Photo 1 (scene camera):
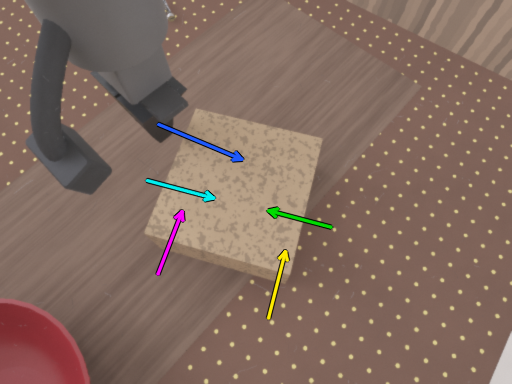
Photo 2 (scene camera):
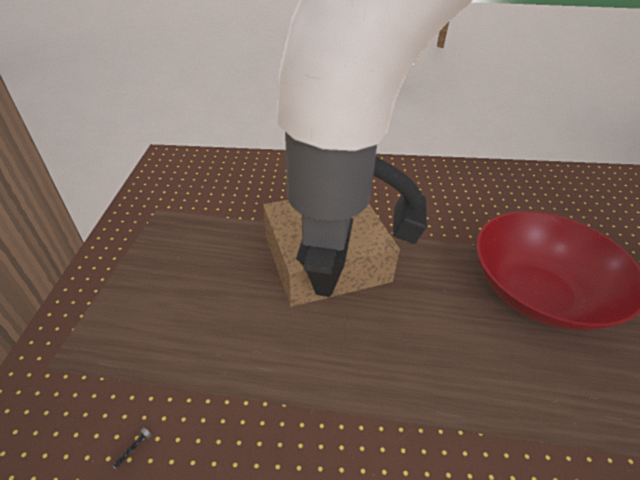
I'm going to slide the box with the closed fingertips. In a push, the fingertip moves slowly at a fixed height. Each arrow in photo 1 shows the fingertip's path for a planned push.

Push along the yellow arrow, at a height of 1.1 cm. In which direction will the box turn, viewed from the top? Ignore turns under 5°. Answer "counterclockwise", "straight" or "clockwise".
counterclockwise
